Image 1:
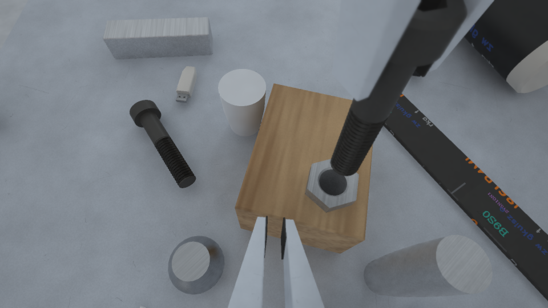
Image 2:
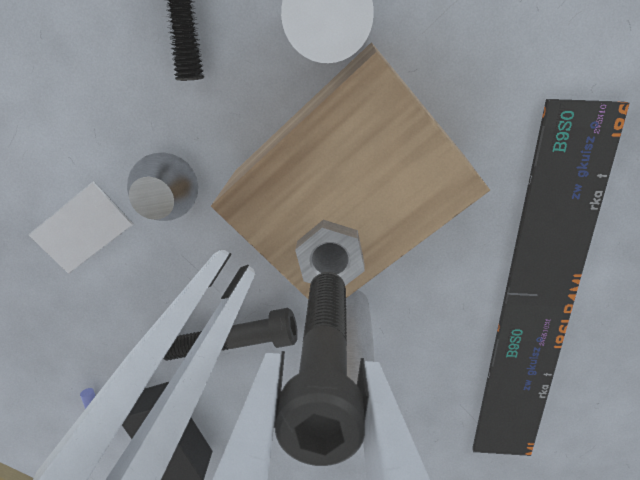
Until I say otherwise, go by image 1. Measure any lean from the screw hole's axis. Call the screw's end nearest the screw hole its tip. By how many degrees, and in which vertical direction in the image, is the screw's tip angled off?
4.2° down

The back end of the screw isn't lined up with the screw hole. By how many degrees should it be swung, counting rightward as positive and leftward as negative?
+1.7°

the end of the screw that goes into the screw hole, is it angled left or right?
right

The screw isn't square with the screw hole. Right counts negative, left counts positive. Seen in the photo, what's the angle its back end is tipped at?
1.7°
